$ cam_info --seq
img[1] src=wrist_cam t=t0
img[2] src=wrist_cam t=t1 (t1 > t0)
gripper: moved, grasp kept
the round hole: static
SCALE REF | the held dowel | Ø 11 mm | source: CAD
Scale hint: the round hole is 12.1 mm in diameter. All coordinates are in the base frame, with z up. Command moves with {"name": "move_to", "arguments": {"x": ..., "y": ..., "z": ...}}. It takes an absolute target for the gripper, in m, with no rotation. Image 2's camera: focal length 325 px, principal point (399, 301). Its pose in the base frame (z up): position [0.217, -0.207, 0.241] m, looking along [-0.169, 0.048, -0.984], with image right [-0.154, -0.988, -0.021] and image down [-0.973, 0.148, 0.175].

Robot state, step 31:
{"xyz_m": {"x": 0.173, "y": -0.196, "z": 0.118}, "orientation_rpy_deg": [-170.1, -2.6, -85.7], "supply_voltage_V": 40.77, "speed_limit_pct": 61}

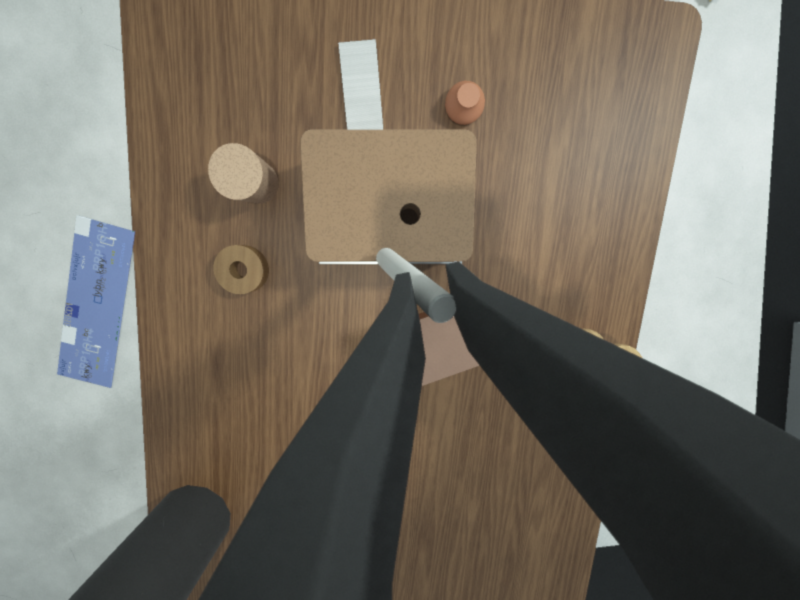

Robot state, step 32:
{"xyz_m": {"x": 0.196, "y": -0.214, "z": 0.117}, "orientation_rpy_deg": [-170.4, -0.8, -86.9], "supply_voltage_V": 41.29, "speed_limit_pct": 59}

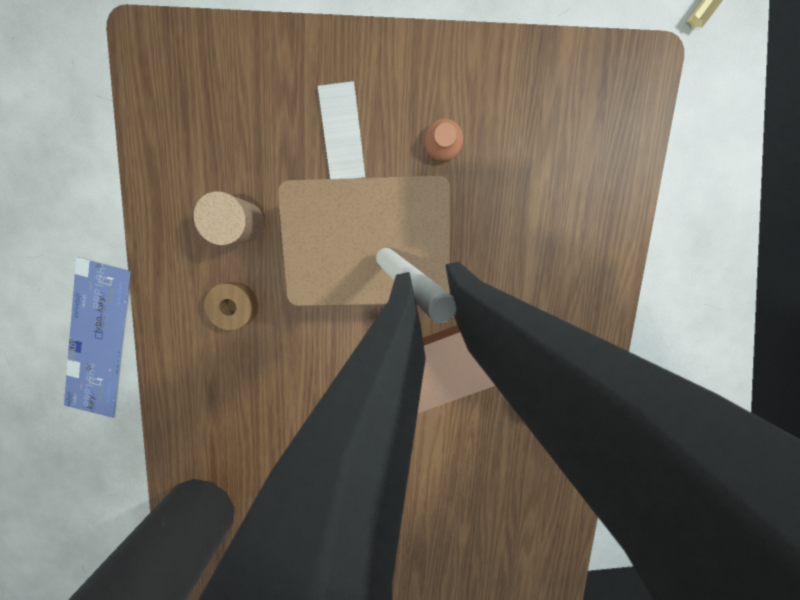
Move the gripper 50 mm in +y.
{"name": "move_to", "arguments": {"x": 0.196, "y": -0.164, "z": 0.117}}
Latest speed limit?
59%
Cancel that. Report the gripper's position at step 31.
{"x": 0.173, "y": -0.196, "z": 0.118}
